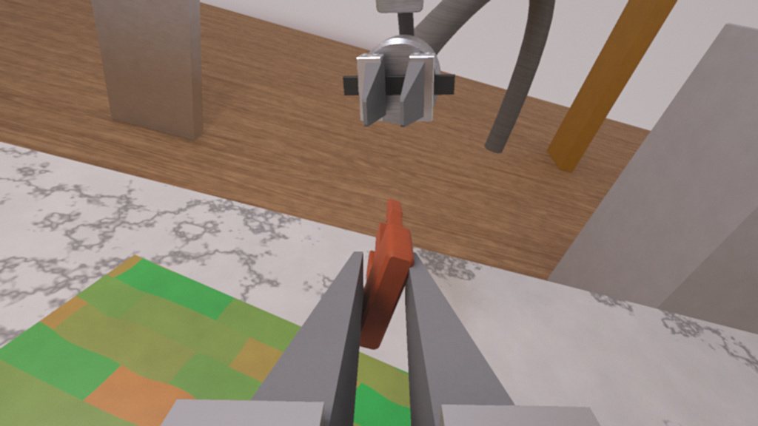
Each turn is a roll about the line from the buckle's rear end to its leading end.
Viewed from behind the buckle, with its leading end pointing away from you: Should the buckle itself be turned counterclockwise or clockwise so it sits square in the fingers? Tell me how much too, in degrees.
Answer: Counterclockwise, 17°
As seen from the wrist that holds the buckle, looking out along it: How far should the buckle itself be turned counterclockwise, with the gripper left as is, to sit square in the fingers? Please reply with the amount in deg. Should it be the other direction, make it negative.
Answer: 17
